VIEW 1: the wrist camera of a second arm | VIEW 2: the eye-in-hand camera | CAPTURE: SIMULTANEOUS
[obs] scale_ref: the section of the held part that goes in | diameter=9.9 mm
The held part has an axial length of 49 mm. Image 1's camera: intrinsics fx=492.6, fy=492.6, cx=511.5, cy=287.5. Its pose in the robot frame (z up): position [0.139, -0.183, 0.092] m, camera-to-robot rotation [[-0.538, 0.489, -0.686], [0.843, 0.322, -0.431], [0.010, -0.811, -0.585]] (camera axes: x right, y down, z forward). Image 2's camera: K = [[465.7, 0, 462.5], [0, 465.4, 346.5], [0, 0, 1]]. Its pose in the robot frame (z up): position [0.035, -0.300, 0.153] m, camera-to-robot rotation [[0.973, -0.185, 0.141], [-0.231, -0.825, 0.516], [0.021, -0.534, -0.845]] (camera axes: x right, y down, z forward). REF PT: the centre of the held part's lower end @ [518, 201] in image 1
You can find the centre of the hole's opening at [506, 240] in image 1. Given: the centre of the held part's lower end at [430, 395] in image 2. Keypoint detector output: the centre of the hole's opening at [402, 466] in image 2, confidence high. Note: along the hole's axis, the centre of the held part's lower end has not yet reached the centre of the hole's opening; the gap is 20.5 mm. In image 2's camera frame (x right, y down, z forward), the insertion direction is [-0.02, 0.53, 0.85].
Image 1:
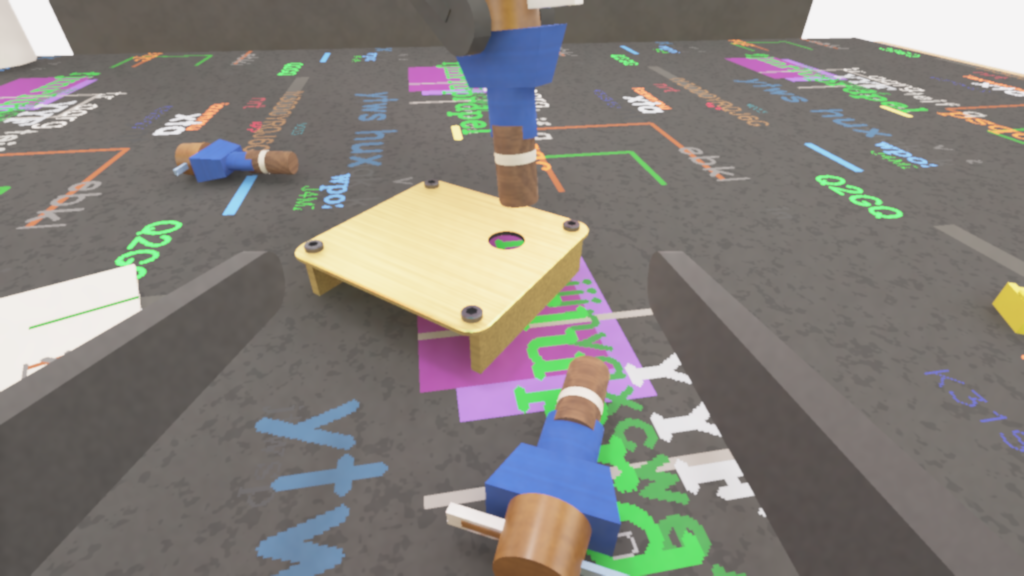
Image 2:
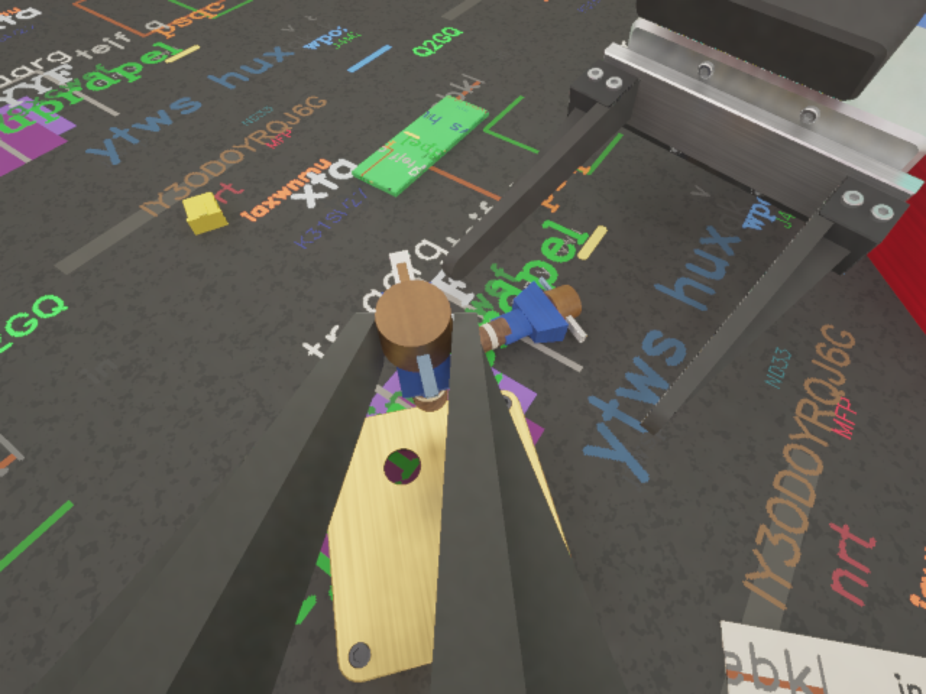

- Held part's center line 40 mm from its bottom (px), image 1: [505, 22]
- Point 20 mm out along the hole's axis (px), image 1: [506, 178]
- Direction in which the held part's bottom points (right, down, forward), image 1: [0.08, 0.87, 0.48]
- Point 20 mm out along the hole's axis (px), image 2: [395, 442]
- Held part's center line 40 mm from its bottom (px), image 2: [417, 334]
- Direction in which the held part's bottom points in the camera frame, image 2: [0.00, 0.40, 0.92]
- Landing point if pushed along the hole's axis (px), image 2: [432, 424]
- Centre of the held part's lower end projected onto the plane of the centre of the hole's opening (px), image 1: [517, 269]
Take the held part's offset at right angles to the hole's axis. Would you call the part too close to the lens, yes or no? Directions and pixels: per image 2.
No
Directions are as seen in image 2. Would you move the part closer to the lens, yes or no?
Yes
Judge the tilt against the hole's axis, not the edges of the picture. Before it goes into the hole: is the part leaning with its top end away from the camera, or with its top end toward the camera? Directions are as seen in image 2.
toward
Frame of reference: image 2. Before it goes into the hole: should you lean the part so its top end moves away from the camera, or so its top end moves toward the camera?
away
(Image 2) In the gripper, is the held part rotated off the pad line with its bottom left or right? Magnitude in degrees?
0.0°
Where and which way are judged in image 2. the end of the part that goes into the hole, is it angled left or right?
right
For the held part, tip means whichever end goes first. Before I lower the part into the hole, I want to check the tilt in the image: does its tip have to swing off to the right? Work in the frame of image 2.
No
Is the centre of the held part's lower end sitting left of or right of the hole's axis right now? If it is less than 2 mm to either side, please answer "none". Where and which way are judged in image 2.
Right
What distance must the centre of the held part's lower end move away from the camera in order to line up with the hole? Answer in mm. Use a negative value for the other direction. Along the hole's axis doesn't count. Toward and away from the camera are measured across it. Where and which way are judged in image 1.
16
